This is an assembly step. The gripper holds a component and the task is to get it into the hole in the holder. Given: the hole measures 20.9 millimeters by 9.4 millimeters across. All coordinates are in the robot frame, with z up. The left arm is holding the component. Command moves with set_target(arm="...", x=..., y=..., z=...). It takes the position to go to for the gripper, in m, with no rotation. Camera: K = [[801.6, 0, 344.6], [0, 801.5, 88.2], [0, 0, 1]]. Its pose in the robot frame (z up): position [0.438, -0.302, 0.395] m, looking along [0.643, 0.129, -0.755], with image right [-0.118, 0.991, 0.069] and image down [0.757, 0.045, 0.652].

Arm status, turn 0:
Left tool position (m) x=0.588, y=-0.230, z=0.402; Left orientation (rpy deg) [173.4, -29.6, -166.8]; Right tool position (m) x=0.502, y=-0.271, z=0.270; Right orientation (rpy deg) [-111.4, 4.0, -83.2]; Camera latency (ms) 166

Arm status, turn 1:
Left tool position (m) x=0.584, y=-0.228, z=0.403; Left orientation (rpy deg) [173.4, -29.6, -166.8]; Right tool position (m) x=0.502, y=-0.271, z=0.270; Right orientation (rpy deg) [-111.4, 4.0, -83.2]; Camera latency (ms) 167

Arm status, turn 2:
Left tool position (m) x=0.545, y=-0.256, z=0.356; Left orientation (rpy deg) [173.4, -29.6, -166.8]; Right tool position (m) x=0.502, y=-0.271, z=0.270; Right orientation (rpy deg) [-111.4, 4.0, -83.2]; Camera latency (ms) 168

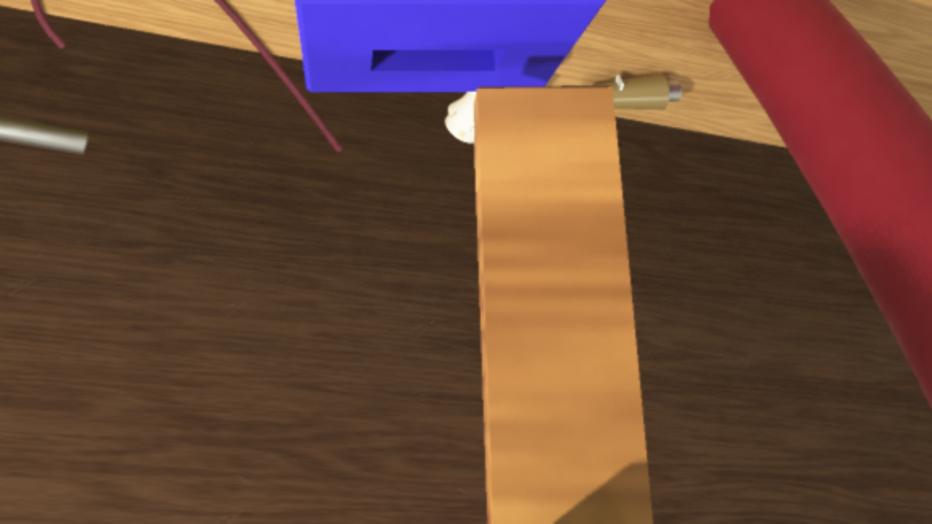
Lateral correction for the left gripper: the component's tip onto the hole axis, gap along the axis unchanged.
set_target(arm="left", x=0.551, y=-0.270, z=0.352)

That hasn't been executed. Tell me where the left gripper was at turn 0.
x=0.588, y=-0.230, z=0.402

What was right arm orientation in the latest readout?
[-111.4, 4.0, -83.2]

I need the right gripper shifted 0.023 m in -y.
set_target(arm="right", x=0.502, y=-0.294, z=0.270)
